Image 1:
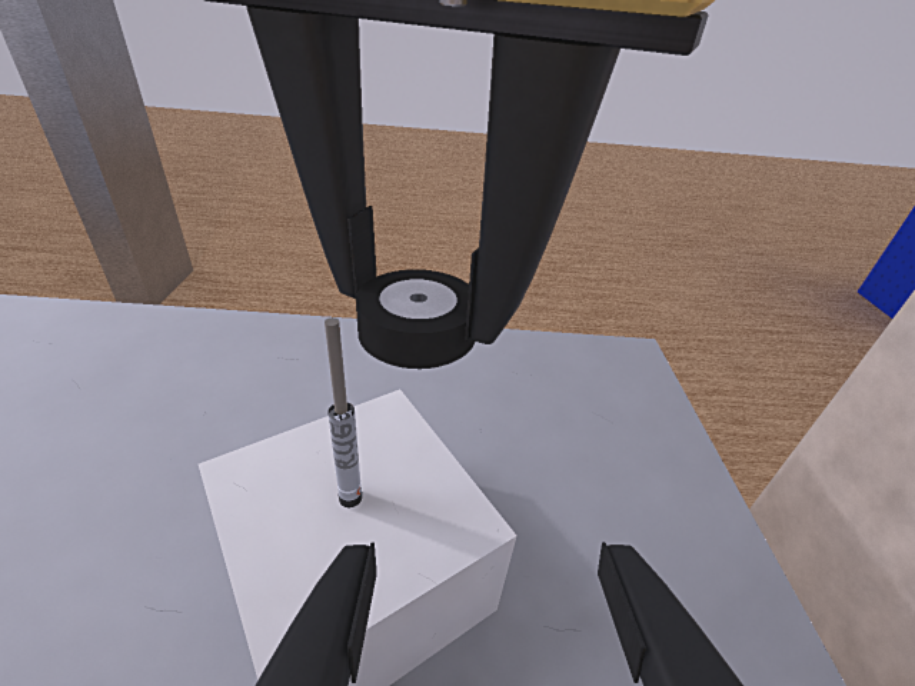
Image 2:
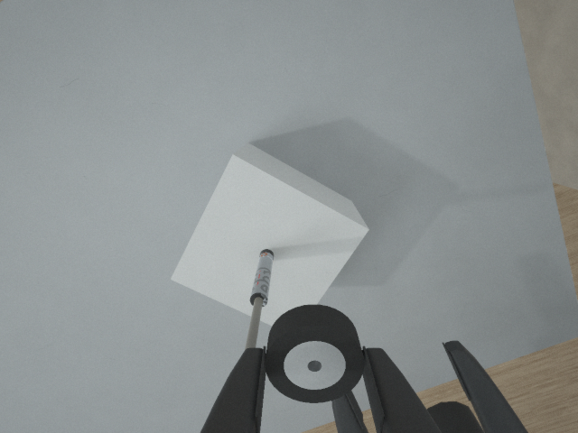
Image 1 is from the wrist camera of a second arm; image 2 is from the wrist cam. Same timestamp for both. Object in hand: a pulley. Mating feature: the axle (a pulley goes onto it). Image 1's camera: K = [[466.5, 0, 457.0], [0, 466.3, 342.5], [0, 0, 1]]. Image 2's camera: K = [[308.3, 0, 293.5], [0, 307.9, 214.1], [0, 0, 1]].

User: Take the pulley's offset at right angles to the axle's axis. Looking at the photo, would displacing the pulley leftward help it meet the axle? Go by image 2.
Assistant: Yes
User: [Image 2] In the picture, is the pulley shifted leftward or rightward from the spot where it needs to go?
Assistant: It's shifted rightward.
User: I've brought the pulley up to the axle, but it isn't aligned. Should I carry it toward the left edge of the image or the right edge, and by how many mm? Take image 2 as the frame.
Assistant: The left edge, 29.3 mm
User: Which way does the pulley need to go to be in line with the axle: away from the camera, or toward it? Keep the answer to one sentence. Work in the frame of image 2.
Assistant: It needs to go away from the camera.
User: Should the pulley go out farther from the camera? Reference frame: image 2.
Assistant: Yes
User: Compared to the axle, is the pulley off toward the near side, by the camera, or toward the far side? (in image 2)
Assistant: Toward the near side, 11.2 mm.
